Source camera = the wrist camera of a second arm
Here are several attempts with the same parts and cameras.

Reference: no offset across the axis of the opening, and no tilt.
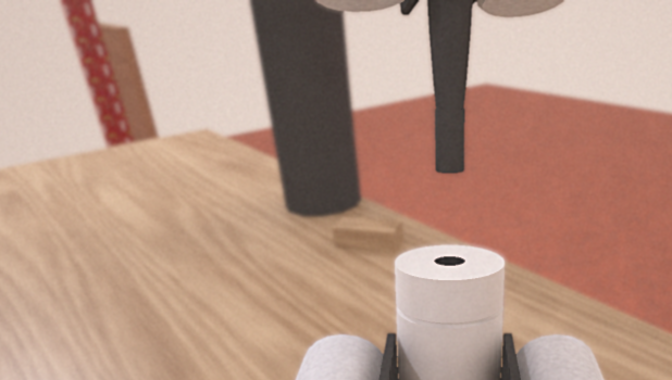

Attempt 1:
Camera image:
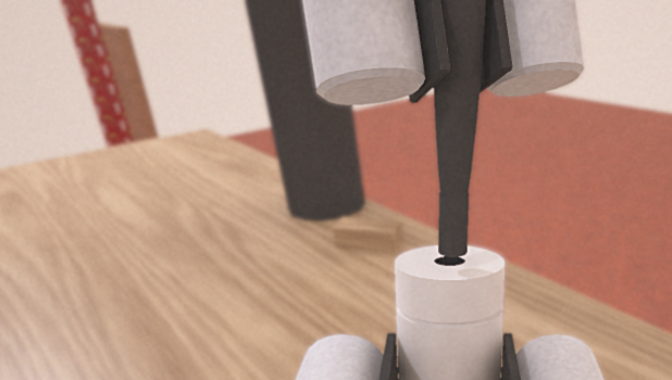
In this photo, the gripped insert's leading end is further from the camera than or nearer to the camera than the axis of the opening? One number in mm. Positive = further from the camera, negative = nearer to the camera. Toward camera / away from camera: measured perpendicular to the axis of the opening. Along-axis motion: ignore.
-2.9

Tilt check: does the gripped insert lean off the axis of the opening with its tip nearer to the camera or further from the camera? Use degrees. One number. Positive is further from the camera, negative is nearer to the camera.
2

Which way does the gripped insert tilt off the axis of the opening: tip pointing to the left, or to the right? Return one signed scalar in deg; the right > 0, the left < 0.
-1

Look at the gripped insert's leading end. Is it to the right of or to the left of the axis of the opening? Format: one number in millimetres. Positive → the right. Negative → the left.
0.4
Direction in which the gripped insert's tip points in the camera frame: [-0.02, 0.93, 0.36]
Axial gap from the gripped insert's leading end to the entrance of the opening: 2.2 mm

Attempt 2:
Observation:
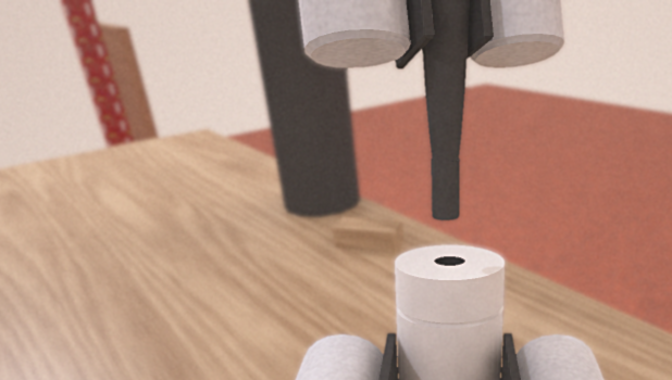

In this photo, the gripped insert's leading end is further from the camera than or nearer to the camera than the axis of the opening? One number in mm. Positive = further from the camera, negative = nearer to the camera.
1.2

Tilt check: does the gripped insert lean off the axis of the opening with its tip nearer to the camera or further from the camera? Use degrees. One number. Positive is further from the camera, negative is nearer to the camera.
2

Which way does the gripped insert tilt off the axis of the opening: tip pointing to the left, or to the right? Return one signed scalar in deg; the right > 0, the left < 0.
0

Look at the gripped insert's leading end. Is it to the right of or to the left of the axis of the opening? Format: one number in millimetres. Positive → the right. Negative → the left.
-0.5
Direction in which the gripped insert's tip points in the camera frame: [0.00, 0.93, 0.37]
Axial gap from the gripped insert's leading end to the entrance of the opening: 5.9 mm

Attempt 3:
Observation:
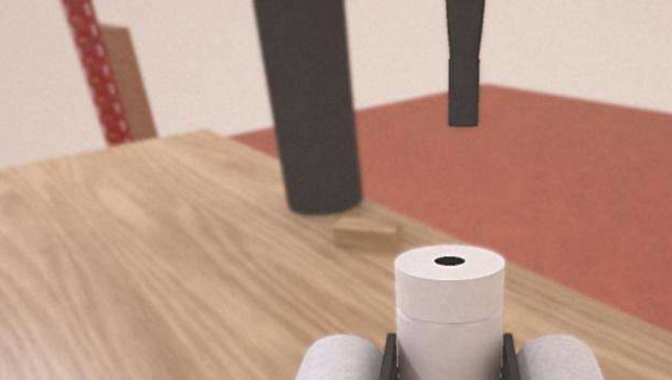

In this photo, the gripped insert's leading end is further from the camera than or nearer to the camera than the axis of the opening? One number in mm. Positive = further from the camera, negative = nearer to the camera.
-1.2

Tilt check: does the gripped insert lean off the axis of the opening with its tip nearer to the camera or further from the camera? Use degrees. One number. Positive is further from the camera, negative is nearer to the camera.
0

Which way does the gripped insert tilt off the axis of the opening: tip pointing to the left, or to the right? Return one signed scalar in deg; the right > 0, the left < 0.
-1

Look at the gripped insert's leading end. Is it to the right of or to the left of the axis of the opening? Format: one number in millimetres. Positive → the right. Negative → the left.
1.7
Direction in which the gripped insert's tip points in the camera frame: [-0.01, 0.94, 0.33]
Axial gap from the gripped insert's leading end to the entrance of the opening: 18.1 mm

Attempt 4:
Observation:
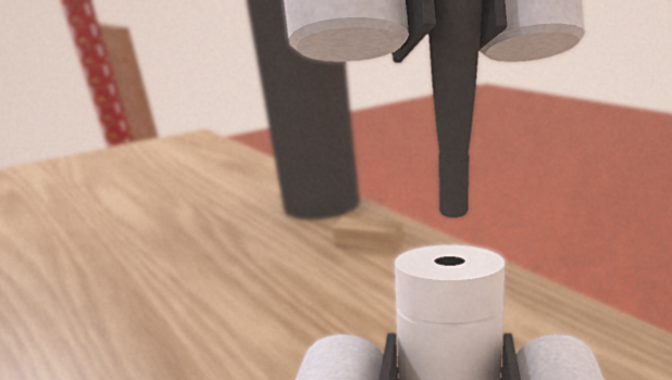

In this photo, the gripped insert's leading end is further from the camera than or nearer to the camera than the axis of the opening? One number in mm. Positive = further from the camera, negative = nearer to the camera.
-1.1

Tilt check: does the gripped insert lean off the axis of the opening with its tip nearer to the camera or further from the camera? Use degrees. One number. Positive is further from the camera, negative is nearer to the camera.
17

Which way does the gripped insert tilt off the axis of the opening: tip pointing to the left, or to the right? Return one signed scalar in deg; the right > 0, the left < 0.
0

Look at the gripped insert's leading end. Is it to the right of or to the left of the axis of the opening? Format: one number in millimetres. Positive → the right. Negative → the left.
0.5
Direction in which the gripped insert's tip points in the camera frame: [0.00, 0.81, 0.59]
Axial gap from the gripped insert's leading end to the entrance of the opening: 7.3 mm

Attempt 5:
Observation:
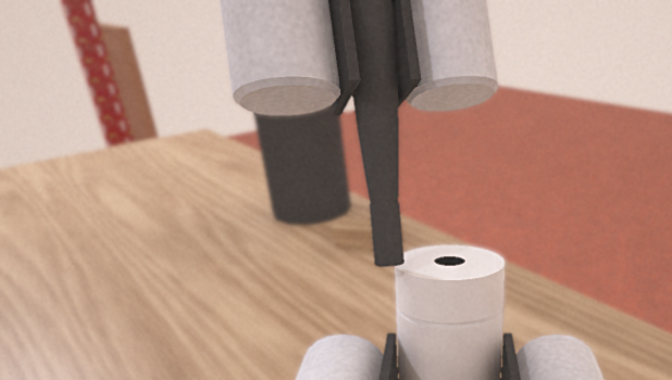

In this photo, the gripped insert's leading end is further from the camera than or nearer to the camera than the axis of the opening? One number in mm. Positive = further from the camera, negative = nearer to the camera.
-4.2

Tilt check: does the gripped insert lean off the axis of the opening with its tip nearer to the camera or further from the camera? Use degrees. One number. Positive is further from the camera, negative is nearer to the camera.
-10

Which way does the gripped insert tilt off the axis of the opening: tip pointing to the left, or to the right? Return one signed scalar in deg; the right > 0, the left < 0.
3

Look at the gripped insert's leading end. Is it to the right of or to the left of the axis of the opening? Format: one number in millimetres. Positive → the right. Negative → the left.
-8.0
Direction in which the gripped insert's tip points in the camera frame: [0.06, 0.98, 0.17]
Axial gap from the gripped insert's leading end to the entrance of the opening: 1.1 mm

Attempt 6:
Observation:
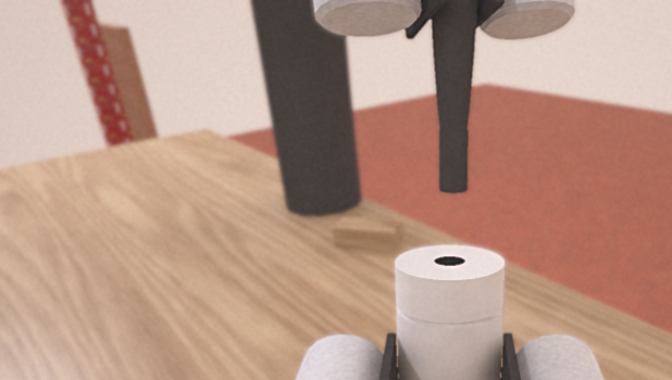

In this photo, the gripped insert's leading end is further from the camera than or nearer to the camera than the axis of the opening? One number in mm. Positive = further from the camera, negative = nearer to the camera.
1.0

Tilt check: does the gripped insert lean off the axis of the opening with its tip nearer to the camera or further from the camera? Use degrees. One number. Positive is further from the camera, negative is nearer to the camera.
0

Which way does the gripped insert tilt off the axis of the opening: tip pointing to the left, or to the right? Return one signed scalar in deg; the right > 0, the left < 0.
0

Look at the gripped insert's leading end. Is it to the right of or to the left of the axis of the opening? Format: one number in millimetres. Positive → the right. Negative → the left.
0.5
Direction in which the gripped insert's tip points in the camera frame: [0.00, 0.94, 0.33]
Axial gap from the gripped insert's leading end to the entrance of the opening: 9.5 mm

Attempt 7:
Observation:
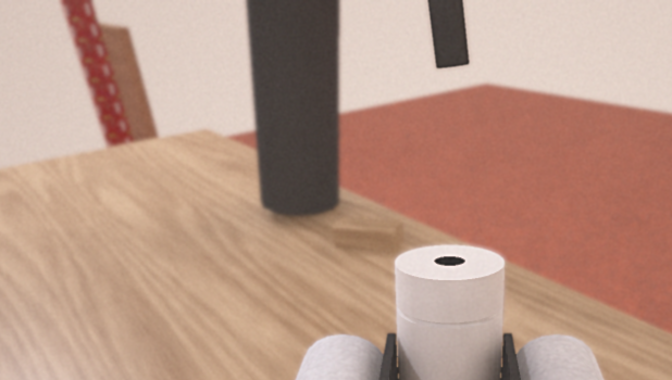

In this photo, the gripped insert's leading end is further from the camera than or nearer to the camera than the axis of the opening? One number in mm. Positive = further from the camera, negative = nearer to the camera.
-5.9

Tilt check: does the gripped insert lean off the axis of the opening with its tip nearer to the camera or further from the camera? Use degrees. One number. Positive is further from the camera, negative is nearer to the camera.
3

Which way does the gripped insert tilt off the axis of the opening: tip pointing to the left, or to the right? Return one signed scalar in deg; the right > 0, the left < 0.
7

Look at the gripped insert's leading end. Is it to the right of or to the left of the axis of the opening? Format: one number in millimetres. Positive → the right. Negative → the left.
0.4
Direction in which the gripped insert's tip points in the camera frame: [0.12, 0.92, 0.37]
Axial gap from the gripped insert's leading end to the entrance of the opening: 25.0 mm
